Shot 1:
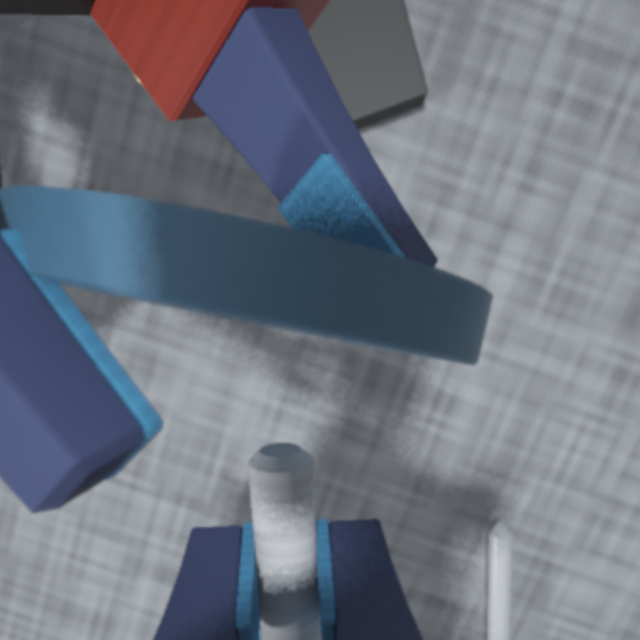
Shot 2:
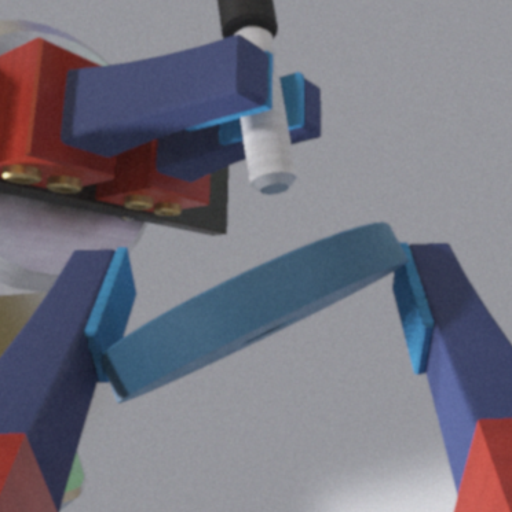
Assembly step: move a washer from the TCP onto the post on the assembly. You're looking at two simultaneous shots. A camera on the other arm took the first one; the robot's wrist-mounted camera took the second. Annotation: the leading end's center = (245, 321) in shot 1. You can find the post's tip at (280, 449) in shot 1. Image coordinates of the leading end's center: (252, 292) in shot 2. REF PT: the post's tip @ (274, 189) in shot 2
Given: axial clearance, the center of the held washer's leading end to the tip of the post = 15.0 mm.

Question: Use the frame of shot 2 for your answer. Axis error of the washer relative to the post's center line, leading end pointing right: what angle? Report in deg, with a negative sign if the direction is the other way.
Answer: -17
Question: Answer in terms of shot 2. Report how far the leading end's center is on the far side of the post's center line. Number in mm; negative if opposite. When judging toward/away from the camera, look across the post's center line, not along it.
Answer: +1
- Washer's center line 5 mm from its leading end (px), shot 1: (254, 267)
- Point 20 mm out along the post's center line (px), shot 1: (268, 260)
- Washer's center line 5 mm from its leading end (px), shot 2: (267, 323)
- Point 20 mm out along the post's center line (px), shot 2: (295, 319)
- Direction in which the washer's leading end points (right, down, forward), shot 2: [-0.43, -0.87, 0.22]
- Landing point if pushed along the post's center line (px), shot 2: (239, 196)
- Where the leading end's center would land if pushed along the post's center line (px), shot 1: (256, 467)
